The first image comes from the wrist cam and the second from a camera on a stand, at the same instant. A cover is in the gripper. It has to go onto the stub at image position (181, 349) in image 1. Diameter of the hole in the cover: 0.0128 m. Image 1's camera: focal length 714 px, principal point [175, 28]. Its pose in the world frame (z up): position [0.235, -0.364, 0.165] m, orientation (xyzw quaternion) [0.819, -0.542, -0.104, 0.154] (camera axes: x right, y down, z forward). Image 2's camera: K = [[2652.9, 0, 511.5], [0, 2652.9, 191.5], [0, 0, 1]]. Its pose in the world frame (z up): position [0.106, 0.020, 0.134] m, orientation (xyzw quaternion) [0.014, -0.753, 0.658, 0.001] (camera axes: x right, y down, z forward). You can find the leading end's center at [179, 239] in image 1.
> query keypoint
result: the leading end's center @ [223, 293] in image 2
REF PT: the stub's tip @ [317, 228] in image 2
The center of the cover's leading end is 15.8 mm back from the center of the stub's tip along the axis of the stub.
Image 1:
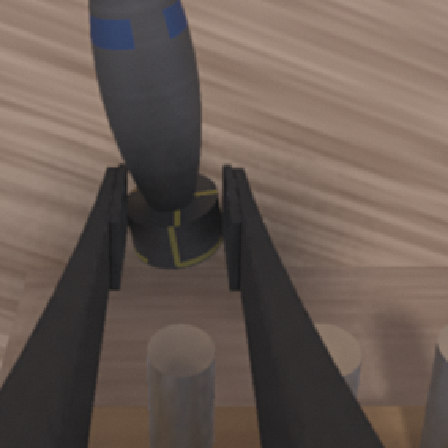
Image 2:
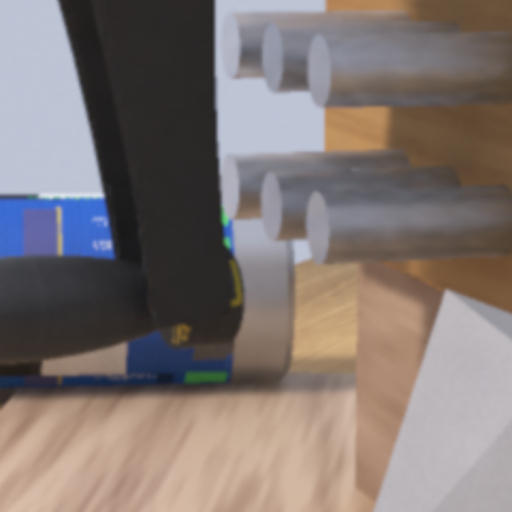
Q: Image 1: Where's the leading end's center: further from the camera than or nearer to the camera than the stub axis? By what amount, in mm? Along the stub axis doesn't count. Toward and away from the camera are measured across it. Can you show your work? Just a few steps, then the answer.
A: Image 1: leading end at [179, 239], stub at [181, 349]
Image 2: leading end at [223, 293], stub at [317, 228]
Let g be the gap along the axis, d the offset away from image 1's camera, and s the offset to the right in image 1
s ≈ -0.3 mm
In image 1 it looks 18.1 mm out along the axis: 0.7 g + 0.72 d = 18.1
In image 2 it looks 9.8 mm across the axis (down is positive): 0.99 d - 0.16 s = 9.8
Solving: g = 15.7 mm, d = 9.9 mm
Final answer: further, 9.9 mm
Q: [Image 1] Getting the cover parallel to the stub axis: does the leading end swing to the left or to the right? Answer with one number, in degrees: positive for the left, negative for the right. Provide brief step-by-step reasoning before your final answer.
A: Leading end at [179, 239]
30 mm back along its center line: [150, 91]
If it were straight, that would be at [178, 89]
The difference has a component of 27.3 px to the left
At about 6.1 px/mm, that's 27.3 / 6.1 = 4.5 mm
Its tail end leans asin(4.5 / 30) = 9° that way, so its leading end points to the right
Final answer: 9
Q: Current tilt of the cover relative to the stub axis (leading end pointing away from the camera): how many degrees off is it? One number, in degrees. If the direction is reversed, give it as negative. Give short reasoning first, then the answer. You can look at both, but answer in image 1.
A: Leading end at [179, 239]
30 mm back along its center line: [150, 91]
If it were straight, that would be at [178, 89]
The difference has a component of 0.1 px nearer to the camera
At about 2.71 px/mm, that's 0.1 / 2.71 = 0.0 mm
Its tail end leans asin(0.0 / 30) = 0° that way
Final answer: 0
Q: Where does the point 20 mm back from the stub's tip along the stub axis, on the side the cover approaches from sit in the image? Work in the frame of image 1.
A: [180, 256]
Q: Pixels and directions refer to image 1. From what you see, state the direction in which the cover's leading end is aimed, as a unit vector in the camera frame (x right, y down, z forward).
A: [0.16, 0.92, 0.36]
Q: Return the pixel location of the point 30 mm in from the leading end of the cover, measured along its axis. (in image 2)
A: [45, 307]
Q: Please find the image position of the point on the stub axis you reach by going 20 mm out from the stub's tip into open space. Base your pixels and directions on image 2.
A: [197, 232]
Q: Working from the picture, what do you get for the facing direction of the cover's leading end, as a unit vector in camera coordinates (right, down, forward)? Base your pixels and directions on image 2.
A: [0.86, -0.05, 0.51]
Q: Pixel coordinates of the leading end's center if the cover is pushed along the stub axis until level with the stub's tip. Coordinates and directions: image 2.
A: [317, 288]
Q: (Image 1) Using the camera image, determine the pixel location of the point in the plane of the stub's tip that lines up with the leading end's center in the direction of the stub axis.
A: [179, 308]
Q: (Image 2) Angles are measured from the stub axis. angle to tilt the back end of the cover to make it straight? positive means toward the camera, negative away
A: -8°
